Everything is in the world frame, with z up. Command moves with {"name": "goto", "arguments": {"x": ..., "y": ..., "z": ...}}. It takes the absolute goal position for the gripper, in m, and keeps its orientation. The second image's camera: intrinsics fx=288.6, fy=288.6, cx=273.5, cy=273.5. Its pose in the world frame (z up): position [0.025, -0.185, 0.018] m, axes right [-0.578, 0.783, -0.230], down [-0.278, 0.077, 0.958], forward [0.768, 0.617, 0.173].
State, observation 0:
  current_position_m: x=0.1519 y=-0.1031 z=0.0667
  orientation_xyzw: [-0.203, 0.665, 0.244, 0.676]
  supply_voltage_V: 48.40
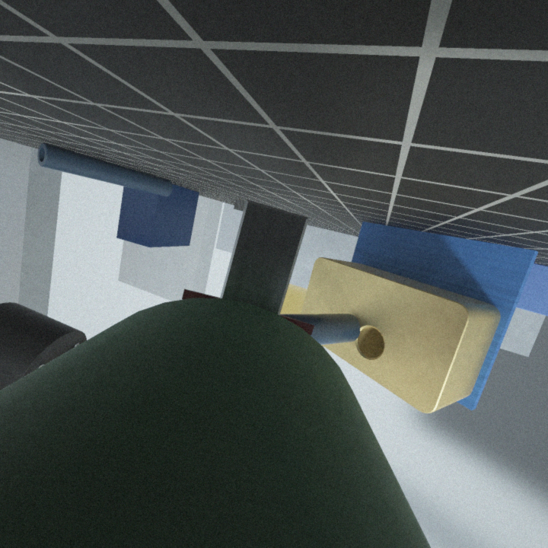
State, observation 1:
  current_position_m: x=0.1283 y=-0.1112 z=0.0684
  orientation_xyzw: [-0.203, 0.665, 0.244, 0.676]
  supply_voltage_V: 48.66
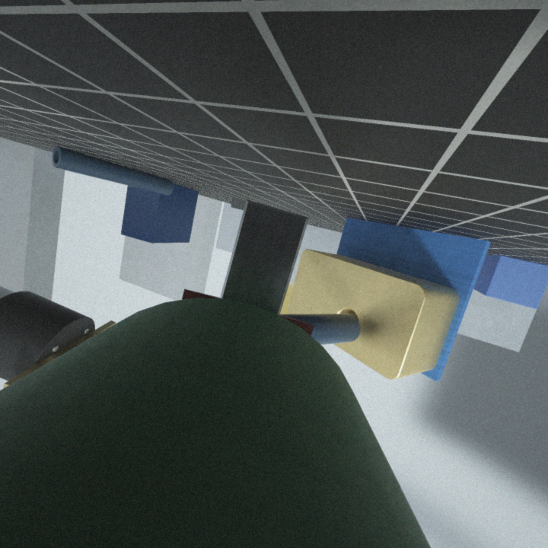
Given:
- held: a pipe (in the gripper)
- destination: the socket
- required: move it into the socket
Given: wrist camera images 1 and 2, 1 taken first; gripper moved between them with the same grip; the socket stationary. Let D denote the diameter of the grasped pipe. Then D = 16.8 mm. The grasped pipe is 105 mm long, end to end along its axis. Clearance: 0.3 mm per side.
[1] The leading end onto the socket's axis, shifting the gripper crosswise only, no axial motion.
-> {"name": "goto", "arguments": {"x": 0.1375, "y": -0.1110, "z": 0.0692}}
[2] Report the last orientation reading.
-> [-0.203, 0.665, 0.244, 0.676]
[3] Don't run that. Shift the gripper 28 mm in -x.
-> {"name": "goto", "arguments": {"x": 0.1003, "y": -0.1112, "z": 0.0684}}
